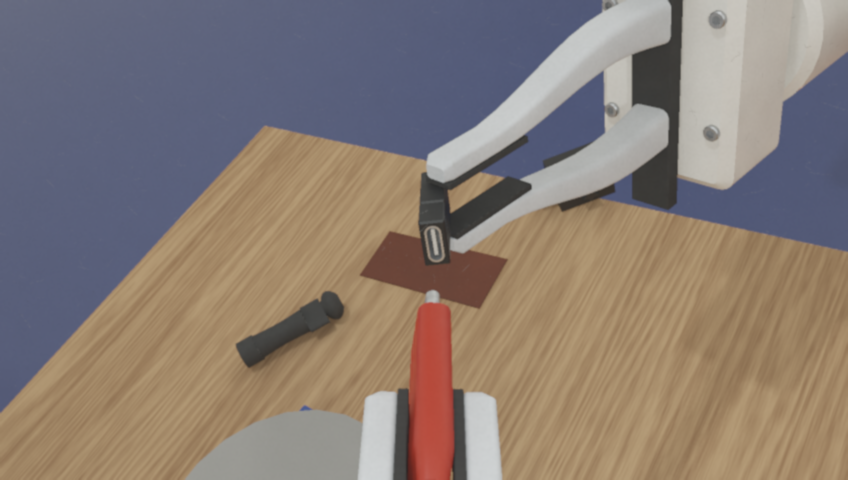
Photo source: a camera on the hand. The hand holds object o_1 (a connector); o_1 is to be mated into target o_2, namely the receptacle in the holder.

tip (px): (430, 306)
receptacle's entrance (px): (434, 244)
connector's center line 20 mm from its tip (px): (430, 385)
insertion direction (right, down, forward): [0.03, -0.54, 0.84]
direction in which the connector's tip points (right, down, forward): [0.01, -0.59, 0.81]
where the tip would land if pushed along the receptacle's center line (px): (433, 226)
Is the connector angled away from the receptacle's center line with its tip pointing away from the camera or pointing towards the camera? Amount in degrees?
3° towards
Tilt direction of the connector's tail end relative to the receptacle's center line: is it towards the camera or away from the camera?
away
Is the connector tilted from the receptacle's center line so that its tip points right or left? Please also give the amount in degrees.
1° left
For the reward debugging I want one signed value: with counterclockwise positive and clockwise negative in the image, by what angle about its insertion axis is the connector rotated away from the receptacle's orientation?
-15°
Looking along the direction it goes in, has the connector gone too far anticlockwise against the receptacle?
No
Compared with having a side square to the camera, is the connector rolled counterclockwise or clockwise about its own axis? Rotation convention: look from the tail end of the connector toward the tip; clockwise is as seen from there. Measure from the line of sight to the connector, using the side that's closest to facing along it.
clockwise
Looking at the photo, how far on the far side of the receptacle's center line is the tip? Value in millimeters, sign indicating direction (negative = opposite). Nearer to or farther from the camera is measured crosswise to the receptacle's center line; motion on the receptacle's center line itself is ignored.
-5
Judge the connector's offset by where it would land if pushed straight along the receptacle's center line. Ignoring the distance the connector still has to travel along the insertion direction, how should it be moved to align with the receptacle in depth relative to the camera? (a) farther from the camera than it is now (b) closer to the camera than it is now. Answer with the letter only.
a
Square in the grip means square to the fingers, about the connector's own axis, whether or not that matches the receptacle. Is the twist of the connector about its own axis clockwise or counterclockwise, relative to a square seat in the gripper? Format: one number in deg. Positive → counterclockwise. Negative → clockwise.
-7
